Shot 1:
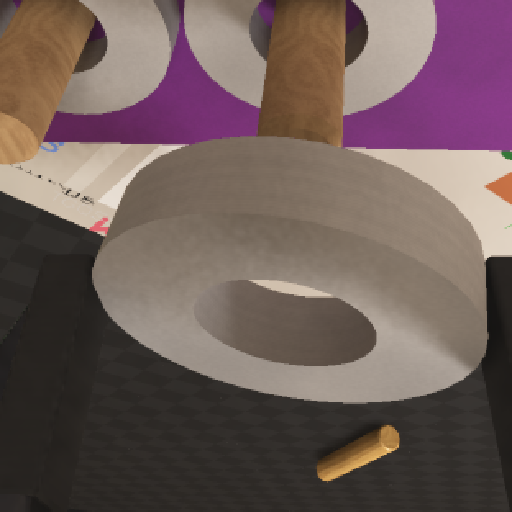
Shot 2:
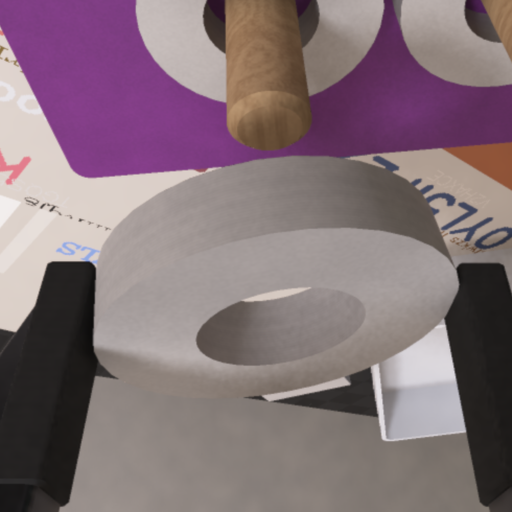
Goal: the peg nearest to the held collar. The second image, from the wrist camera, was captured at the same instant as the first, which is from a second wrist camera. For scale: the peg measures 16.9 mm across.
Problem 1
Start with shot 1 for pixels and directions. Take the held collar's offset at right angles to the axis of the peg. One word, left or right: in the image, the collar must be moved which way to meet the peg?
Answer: left

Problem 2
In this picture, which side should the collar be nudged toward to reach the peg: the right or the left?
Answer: It should be nudged toward the left.

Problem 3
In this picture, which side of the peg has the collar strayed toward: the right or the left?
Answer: It has strayed toward the right.

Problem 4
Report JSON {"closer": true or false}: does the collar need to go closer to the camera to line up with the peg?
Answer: {"closer": false}

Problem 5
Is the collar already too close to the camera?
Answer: Yes

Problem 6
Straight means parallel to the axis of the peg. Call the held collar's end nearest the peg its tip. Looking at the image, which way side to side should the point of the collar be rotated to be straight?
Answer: Left
